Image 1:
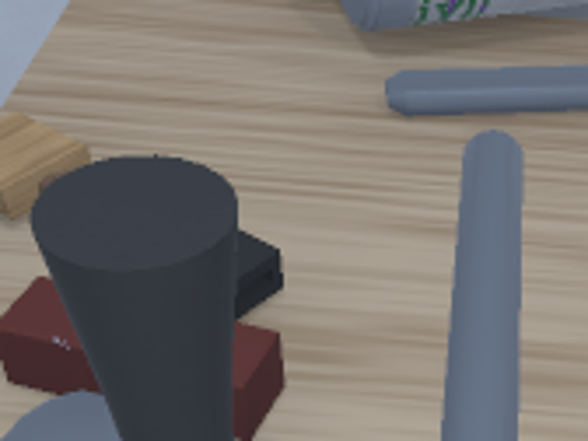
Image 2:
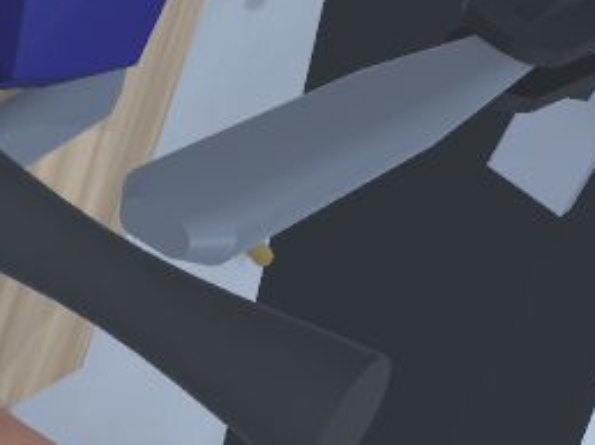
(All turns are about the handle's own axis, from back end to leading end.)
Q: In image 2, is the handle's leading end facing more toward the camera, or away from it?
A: Toward

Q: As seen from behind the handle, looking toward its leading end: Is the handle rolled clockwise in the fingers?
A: Yes

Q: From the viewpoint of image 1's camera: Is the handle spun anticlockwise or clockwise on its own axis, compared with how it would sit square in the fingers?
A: Clockwise
